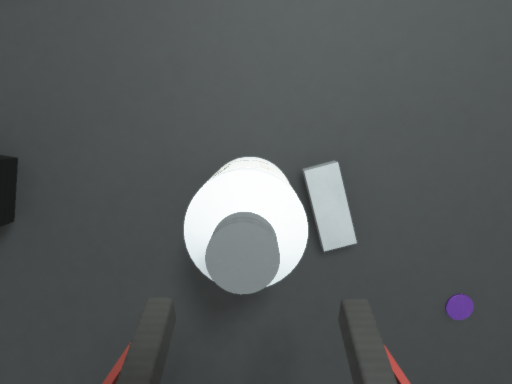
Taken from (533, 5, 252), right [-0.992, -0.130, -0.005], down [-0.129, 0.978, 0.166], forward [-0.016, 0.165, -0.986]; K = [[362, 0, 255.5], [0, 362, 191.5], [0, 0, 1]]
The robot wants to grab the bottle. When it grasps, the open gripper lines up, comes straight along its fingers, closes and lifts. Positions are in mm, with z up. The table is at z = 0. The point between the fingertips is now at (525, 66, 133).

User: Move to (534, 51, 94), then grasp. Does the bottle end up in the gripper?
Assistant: Yes

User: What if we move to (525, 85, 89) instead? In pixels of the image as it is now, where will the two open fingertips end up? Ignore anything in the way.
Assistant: (191, 300) and (312, 301)

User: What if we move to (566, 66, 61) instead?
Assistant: (129, 236) and (235, 236)

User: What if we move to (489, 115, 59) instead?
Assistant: (257, 332) and (357, 333)

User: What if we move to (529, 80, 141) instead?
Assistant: (153, 355) and (325, 357)
